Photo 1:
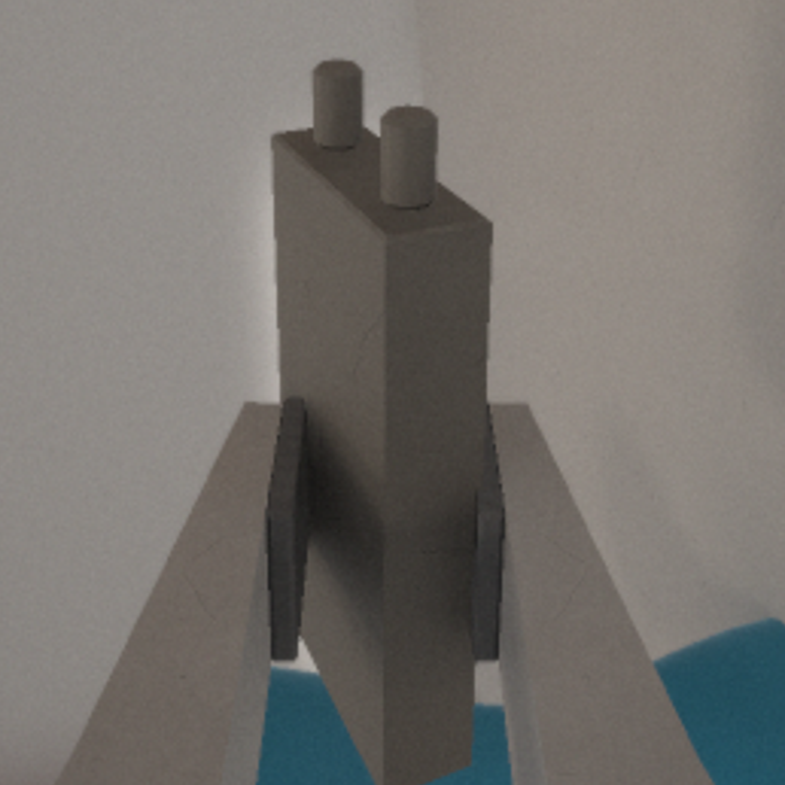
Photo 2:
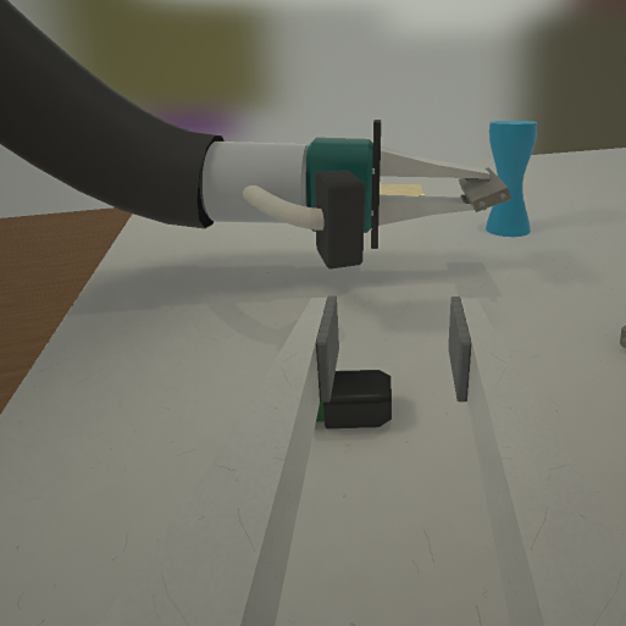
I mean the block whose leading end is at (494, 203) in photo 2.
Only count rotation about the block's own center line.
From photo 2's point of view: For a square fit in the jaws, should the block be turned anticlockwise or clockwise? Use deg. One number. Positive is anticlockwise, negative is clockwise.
-24
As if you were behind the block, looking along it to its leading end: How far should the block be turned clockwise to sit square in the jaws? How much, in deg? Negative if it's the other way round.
-24
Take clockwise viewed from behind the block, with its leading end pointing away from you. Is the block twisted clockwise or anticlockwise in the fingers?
clockwise
